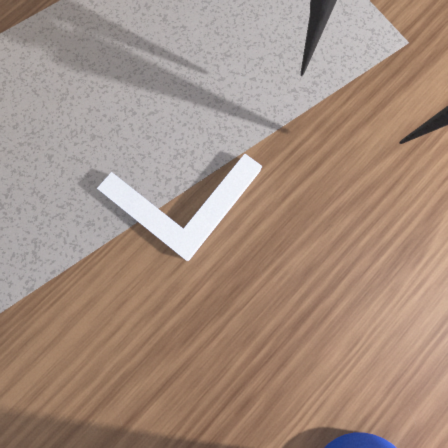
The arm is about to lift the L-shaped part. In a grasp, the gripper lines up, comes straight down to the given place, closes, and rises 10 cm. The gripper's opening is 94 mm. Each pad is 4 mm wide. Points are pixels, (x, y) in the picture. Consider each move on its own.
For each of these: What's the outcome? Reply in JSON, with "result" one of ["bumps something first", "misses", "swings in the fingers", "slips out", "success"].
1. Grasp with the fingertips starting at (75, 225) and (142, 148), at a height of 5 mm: {"result": "success"}
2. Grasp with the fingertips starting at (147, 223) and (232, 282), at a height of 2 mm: {"result": "bumps something first"}
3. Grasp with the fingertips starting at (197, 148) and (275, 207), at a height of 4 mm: {"result": "success"}
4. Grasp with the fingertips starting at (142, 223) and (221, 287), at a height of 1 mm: {"result": "bumps something first"}
